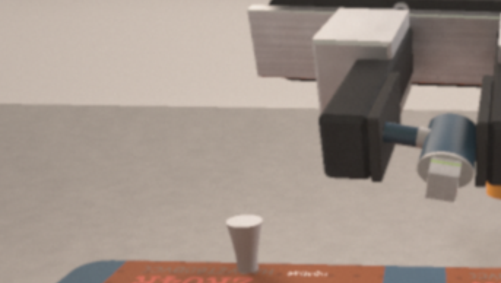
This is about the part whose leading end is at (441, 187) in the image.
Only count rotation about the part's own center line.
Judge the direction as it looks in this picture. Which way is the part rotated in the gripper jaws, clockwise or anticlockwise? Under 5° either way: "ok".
clockwise

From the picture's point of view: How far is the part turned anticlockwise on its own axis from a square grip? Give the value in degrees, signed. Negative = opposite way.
-7
